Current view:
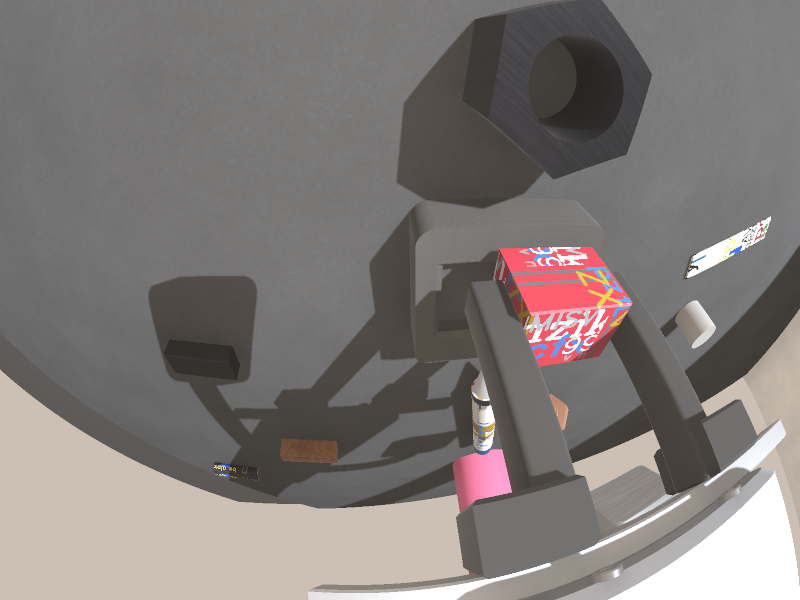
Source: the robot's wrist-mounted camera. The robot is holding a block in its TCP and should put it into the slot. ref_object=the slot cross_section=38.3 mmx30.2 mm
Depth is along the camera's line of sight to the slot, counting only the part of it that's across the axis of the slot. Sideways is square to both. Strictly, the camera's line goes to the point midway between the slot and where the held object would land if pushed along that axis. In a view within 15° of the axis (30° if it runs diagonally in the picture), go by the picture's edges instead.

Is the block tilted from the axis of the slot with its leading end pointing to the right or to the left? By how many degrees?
right, 0.5°
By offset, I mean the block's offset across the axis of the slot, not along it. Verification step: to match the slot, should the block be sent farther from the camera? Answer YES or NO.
YES
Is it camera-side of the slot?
Yes.
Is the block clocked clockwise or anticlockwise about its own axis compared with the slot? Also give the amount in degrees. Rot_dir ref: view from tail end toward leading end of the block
clockwise, 0.1°
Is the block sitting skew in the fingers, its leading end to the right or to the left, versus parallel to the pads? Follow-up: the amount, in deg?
right, 1.5°
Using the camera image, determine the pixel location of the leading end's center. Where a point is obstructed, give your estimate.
(539, 276)
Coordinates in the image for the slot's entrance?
(499, 301)
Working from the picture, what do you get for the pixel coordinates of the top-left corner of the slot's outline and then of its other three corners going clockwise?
(444, 269), (563, 261), (538, 325), (438, 336)
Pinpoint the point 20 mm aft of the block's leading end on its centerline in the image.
(565, 326)
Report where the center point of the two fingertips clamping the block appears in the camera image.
(549, 289)
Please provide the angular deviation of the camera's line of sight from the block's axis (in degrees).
48.2°
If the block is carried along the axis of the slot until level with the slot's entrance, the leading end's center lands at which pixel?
(536, 272)
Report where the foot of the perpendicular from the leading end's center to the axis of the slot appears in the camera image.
(501, 305)
